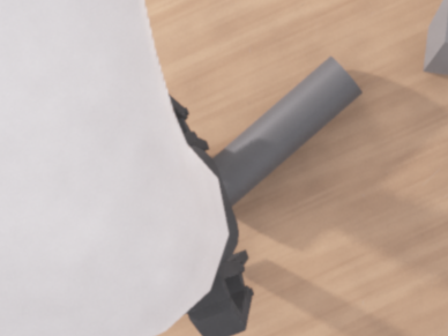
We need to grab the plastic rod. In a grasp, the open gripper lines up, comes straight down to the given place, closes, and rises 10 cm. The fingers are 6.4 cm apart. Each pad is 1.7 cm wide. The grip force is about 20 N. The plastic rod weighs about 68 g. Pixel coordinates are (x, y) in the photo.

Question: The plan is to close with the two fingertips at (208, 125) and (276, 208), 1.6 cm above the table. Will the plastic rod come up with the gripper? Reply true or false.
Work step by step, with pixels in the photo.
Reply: Way in: clear.
The fingers overlap it by 1.3 cm from their tips.
Width at the pads: 2.8 cm
Once gripped, the pads press on it about 5° from head-on.
Weight: about 68 g
Center of mass: (275, 136), 2.6 cm horizontally from the middle of where it's gripped
The pads can hold that.
Answer: true
